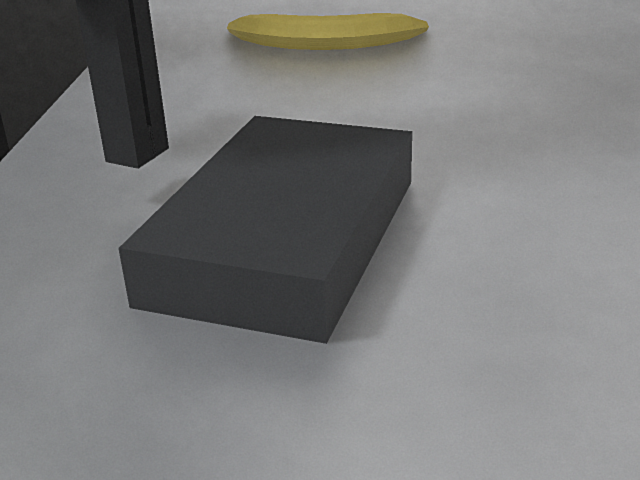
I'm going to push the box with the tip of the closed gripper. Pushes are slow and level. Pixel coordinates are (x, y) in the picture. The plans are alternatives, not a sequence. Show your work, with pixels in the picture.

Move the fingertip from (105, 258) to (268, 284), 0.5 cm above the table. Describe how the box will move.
Center of mass: (284, 211)
Looking along the push, its line passes 4.5 cm right of the center of mass.
Pushing on the right turns it counterclockwise.
Answer: It slides, and turns counterclockwise by about 35° (seen from above).

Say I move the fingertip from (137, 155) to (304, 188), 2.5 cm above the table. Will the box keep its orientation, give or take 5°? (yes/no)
Center of mass: (284, 211)
Looking along the push, its line passes 0.6 cm left of the center of mass.
Pushing on the left turns it clockwise.
Answer: no
